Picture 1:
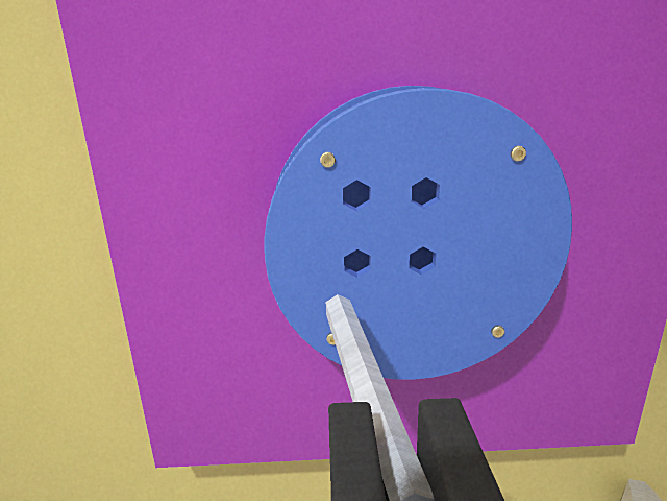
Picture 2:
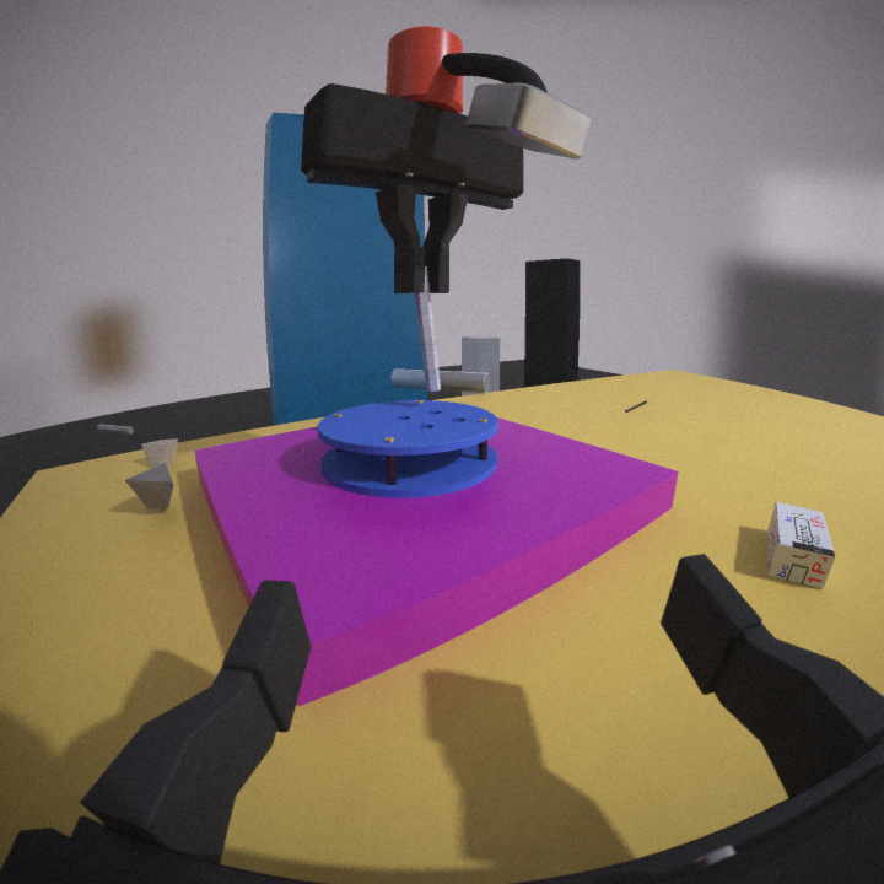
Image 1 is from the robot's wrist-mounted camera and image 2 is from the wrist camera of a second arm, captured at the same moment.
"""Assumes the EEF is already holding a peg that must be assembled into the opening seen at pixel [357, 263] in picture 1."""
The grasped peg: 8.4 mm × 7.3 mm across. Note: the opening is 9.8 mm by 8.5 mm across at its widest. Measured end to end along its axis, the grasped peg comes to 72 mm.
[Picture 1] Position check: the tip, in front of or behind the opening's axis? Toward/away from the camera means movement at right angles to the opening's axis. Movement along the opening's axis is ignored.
Behind
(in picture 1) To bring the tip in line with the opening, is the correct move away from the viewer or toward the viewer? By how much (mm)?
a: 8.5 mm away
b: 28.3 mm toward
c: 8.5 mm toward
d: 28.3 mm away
c
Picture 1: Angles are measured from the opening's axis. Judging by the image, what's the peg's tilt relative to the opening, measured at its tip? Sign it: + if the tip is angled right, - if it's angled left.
-7°
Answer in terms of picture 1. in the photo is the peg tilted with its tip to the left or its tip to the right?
left
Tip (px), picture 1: [338, 307]
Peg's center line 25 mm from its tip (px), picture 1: [354, 352]
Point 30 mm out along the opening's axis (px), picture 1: [367, 308]
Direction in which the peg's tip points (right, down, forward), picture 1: [-0.16, -0.35, 0.92]
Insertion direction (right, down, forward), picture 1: [-0.04, -0.36, 0.93]
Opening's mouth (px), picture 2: [433, 412]
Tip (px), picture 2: [433, 390]
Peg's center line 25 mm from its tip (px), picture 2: [428, 348]
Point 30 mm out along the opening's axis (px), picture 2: [432, 360]
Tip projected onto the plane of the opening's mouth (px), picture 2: [434, 407]
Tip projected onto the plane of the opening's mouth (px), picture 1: [336, 291]
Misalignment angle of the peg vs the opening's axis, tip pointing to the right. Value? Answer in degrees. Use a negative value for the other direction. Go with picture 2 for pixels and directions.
6
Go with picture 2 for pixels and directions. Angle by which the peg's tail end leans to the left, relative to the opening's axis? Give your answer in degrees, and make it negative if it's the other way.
6
